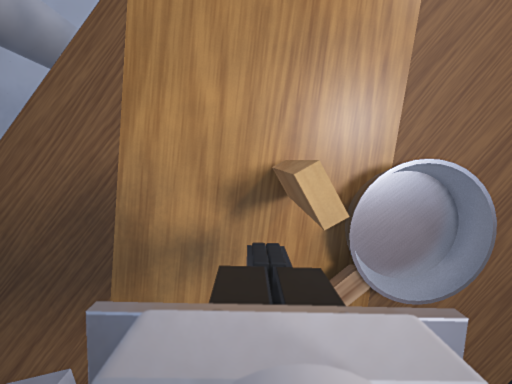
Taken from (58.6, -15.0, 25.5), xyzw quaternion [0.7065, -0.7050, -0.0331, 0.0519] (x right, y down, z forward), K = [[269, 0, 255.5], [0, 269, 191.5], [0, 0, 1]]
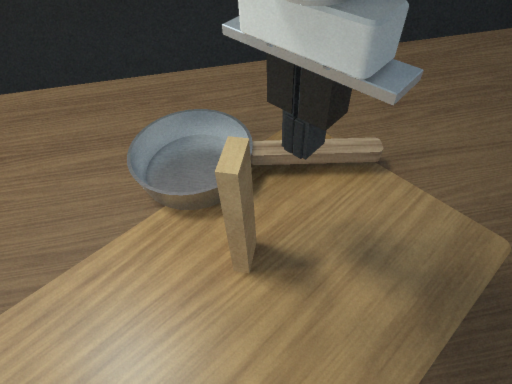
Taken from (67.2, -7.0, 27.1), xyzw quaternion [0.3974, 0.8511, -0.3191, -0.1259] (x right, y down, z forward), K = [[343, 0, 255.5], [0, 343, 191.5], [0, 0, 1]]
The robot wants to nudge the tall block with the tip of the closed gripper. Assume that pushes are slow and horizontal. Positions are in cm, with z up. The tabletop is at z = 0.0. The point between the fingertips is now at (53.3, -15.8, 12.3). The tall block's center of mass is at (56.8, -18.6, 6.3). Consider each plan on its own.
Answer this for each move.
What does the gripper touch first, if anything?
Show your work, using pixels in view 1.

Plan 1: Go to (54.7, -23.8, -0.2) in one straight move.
Path of the gripper's tip: (264, 263) to (339, 199)
Height above the table: 12.3 cm to -0.2 cm
After 6.9 cm, the body of the gripper hits the tall block at (325, 229).
Answer: The tall block

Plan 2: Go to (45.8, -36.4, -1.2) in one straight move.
Path of the gripper's tip: (264, 263) to (450, 281)
Height above the table: 12.3 cm to -1.2 cm
After 19.0 cm, a finger hits the pan at (428, 291).
Answer: The pan

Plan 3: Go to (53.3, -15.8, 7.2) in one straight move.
Path of the gripper's tip: (264, 263) to (260, 235)
Height above the table: 12.3 cm to 7.2 cm
Nothing is in the way.
Answer: Nothing
